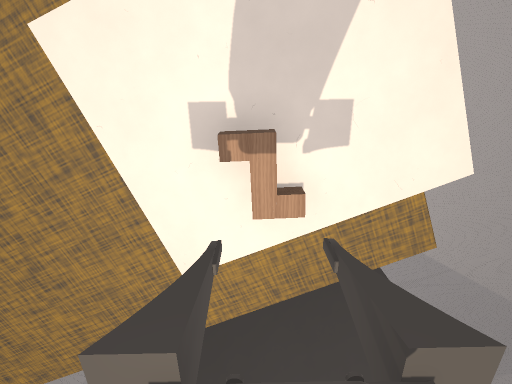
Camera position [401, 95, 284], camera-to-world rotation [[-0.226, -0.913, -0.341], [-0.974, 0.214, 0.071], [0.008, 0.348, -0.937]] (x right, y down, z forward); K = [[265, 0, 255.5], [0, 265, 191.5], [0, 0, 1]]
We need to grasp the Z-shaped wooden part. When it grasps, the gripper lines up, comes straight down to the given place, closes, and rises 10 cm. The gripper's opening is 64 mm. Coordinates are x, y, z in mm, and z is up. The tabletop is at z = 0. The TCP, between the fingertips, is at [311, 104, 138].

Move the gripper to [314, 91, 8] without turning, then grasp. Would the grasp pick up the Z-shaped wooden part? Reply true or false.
true

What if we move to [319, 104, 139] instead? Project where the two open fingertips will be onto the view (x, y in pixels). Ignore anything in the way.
[218, 233] and [321, 231]

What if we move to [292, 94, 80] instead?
[246, 225] and [320, 224]
